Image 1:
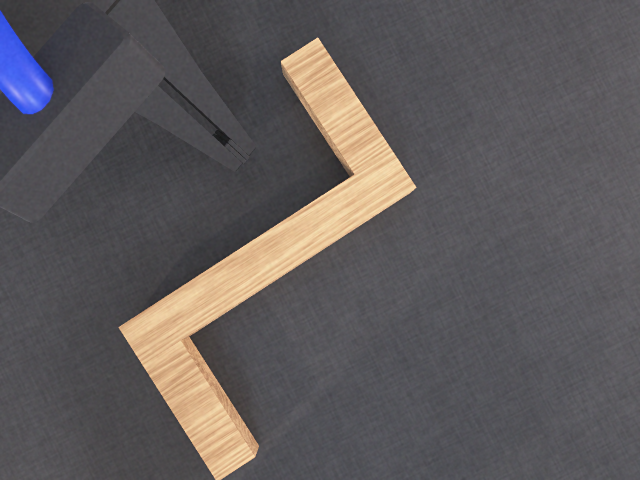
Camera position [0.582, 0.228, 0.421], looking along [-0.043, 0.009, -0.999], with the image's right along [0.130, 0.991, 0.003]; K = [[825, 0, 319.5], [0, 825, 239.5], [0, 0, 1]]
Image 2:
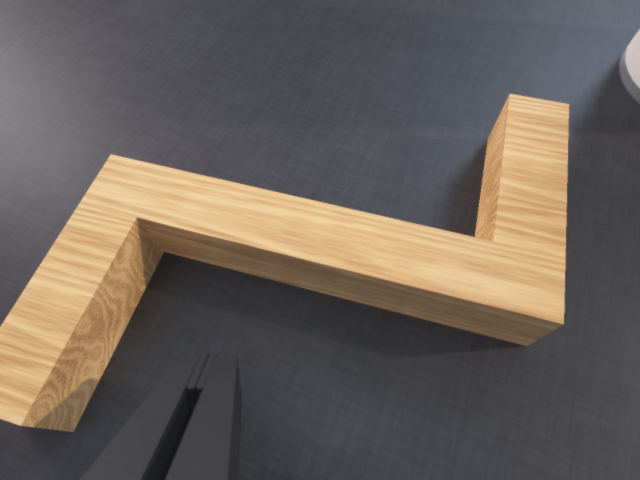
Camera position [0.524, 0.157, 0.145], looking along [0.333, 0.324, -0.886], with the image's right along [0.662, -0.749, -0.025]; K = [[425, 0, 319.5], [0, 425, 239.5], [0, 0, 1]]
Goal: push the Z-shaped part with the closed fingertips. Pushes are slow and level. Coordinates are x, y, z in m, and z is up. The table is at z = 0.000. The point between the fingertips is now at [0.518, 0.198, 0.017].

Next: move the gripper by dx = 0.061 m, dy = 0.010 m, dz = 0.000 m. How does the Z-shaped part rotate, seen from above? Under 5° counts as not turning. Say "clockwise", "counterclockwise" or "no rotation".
no rotation

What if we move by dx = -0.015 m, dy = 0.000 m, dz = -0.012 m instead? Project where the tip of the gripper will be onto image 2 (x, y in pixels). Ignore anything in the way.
[185, 420]

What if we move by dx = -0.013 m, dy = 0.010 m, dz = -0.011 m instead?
[169, 392]

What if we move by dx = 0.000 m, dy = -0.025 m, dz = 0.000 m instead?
[273, 436]

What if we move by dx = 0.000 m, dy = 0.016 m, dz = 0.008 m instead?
[168, 331]

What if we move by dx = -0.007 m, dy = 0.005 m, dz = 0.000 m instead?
[182, 380]

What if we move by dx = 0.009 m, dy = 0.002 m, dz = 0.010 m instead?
[221, 338]

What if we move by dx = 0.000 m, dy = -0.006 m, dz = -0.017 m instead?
[239, 397]

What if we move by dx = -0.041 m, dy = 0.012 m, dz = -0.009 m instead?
[86, 464]
